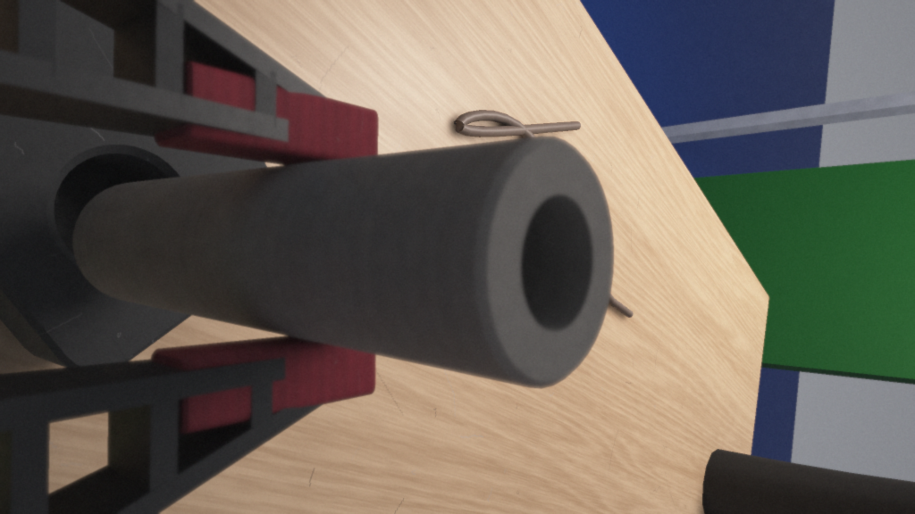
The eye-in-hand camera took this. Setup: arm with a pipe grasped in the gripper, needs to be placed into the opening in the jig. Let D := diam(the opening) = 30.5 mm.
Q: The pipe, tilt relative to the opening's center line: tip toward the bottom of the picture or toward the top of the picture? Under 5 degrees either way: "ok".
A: ok
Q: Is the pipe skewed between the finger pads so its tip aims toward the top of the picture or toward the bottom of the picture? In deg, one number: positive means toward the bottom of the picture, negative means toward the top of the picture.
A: -2
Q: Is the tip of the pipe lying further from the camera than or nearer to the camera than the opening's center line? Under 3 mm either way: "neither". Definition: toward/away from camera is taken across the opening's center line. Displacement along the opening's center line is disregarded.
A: neither
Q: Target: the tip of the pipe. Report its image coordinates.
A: (140, 242)
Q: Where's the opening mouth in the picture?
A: (126, 213)
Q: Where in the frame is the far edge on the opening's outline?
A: (186, 209)
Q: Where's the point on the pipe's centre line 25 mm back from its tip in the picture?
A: (189, 244)
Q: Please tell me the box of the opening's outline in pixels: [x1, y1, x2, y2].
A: [56, 152, 186, 273]
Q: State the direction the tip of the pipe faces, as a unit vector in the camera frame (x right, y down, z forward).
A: [-0.76, -0.04, 0.65]
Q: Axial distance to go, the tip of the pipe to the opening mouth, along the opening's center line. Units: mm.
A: 12 mm
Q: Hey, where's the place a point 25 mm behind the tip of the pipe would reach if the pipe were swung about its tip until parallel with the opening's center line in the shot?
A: (189, 240)
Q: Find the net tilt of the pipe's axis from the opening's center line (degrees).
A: 2
